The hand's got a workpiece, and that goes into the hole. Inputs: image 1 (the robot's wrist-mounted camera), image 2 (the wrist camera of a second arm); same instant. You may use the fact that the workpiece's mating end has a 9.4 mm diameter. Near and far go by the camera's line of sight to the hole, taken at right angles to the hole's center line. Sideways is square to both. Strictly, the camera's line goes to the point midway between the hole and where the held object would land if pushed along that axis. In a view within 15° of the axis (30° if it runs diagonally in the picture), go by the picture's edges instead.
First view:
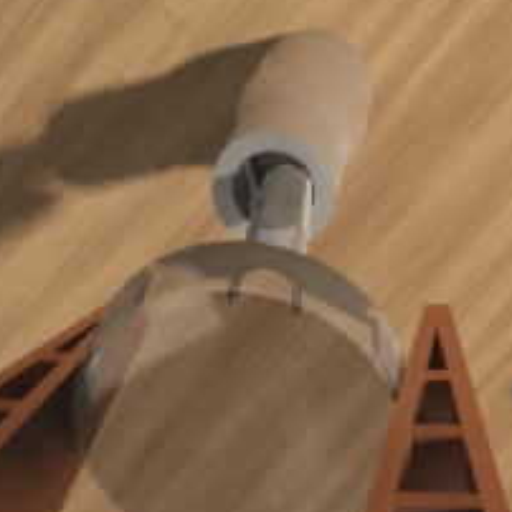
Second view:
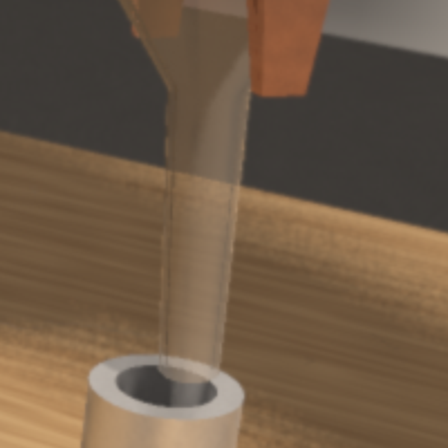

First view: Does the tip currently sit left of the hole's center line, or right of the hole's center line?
right
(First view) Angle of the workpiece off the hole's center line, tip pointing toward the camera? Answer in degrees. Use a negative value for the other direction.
4
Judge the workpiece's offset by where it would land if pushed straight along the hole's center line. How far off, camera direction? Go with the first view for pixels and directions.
2.5 mm too close to the camera.
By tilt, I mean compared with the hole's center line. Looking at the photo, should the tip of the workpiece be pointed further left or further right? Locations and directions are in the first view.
It should be pointed further right.
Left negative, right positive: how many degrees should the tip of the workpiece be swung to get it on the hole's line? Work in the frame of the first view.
3°
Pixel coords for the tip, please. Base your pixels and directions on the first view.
(287, 187)
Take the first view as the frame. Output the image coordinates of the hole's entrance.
(273, 190)
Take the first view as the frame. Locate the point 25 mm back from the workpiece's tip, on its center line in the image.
(272, 258)
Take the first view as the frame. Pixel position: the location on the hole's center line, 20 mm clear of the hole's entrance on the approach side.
(256, 234)
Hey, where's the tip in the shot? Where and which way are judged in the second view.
(188, 369)
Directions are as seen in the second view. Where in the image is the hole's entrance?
(166, 386)
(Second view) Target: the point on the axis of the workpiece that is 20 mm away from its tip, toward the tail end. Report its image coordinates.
(199, 219)
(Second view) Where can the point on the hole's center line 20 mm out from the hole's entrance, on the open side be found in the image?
(186, 236)
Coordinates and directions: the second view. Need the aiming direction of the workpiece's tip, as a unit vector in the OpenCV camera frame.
[-0.02, 0.88, 0.48]
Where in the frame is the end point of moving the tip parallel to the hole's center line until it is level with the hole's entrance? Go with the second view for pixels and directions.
(185, 394)
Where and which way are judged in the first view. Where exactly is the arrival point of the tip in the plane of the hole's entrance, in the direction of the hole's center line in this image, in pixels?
(289, 181)
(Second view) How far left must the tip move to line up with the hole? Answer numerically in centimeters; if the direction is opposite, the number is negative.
0.25
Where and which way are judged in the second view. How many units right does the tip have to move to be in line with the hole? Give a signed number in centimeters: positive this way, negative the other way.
-0.25
